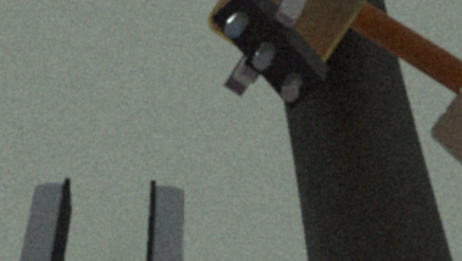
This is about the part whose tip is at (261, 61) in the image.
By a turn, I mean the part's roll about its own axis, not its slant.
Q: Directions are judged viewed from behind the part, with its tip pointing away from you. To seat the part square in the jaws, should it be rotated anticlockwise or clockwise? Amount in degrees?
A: Clockwise, 16°
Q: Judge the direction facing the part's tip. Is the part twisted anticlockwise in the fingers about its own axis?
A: No
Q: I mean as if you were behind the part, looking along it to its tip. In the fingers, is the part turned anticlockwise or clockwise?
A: Anticlockwise
